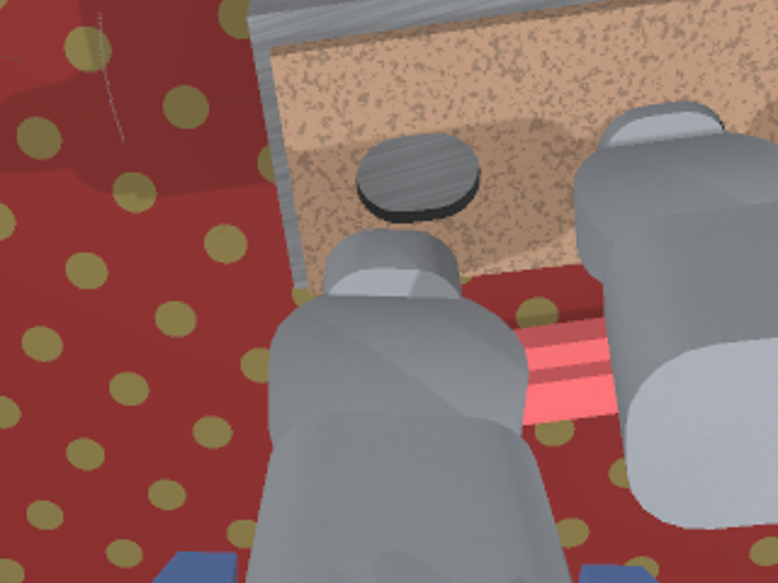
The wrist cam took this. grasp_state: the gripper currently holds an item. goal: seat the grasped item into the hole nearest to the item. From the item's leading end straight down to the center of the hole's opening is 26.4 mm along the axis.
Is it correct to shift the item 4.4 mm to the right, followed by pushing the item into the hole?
No. Roll the item 10 degrees anticlockwise, as seen from its back end. Then make that move, and slide it straight in.
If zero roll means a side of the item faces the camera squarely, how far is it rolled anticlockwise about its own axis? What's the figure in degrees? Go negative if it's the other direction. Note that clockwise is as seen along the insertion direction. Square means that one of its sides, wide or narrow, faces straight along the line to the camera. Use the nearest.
-5
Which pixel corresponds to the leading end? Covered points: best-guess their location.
[391, 271]
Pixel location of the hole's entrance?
[418, 179]
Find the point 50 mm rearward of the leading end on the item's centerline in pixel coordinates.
[401, 515]
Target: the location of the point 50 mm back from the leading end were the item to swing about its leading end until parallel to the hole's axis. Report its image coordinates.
[401, 515]
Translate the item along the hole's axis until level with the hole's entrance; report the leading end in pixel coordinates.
[387, 183]
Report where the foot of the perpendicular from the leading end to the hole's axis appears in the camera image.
[425, 267]
